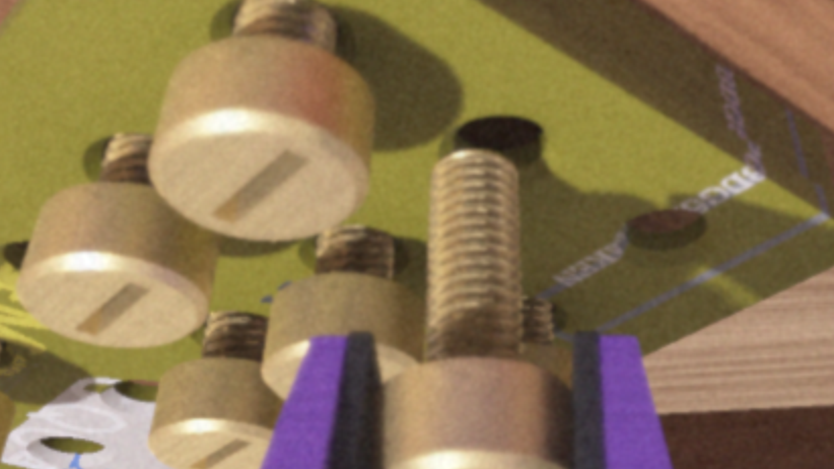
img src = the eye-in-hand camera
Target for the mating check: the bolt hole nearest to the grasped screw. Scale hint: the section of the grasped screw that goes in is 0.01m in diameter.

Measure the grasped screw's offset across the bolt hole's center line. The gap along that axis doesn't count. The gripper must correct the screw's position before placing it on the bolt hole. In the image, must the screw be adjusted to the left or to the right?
To the right
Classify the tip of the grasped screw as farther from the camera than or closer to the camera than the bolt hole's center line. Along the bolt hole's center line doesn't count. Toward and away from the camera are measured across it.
Farther
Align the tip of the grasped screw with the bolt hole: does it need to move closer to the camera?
Yes
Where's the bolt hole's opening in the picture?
(500, 154)
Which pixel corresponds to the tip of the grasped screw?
(474, 173)
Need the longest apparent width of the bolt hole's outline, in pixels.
96
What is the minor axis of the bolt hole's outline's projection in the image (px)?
57
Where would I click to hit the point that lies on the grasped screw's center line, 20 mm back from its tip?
(473, 335)
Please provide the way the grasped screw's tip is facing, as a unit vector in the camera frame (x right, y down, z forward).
[-0.03, -0.76, 0.65]
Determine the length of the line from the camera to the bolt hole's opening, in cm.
11.6 cm
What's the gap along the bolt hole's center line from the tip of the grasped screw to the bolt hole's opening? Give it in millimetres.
2 mm
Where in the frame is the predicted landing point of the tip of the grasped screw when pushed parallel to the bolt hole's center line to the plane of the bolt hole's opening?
(474, 159)
